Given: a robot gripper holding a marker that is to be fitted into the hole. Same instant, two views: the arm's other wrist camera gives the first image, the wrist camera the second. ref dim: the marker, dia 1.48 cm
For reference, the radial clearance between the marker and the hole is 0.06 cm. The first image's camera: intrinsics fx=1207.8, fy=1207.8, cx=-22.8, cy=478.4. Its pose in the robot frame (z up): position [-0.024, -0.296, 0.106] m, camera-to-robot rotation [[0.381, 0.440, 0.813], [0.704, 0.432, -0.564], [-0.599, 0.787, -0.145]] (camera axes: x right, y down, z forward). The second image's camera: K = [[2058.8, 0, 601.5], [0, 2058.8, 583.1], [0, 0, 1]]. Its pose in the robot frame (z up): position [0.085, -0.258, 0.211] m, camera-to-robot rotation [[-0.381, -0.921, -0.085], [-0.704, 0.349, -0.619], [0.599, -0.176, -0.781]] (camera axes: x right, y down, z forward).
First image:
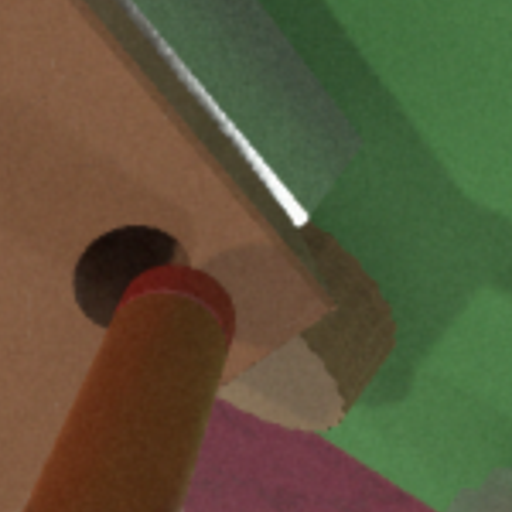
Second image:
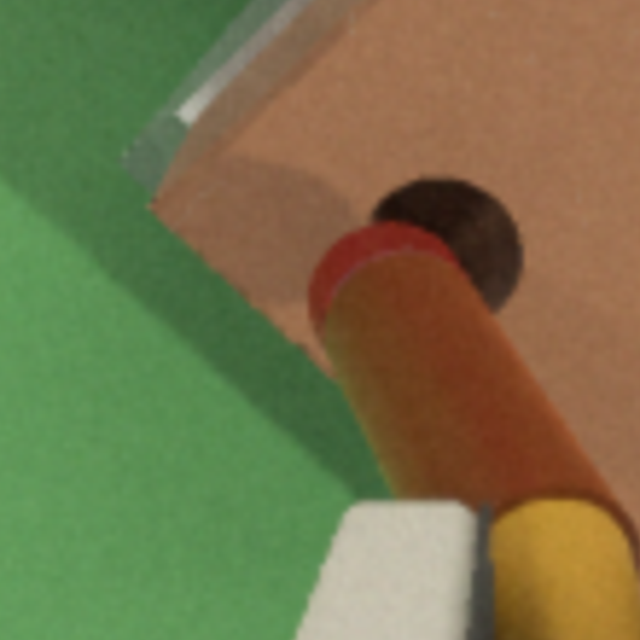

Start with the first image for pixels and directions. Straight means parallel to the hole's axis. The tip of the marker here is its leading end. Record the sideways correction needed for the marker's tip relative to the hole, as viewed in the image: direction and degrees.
Left, 17°
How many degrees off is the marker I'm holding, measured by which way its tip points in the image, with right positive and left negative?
17°
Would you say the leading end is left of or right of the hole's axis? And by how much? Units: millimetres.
Right, 5 mm
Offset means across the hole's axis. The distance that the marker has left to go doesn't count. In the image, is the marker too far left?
No
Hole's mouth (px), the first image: [132, 280]
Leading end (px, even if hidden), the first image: [178, 314]
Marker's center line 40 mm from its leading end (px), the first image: [110, 494]
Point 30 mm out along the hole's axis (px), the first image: [159, 401]
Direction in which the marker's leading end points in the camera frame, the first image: [0.30, -0.56, 0.77]
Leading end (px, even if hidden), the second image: [383, 293]
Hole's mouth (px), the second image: [441, 255]
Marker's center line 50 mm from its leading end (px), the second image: [527, 543]
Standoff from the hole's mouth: 10 mm
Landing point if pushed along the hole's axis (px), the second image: [392, 255]
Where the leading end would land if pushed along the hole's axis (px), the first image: [168, 280]
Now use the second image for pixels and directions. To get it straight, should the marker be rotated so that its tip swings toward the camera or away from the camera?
Toward the camera
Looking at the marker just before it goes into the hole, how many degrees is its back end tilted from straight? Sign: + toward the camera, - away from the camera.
+4°
